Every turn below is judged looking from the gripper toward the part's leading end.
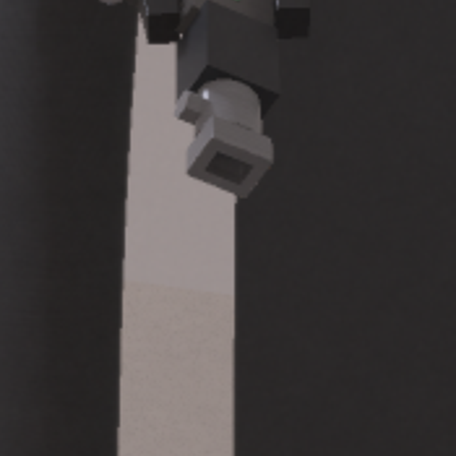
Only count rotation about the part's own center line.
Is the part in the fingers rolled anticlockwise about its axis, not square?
Yes
